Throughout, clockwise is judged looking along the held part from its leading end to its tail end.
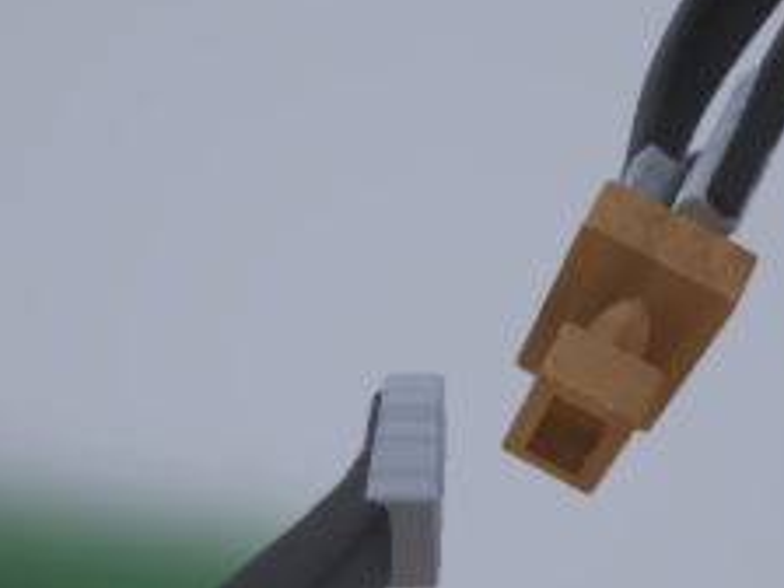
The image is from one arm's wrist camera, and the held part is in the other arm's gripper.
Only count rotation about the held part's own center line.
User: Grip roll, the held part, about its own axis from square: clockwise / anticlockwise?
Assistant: anticlockwise
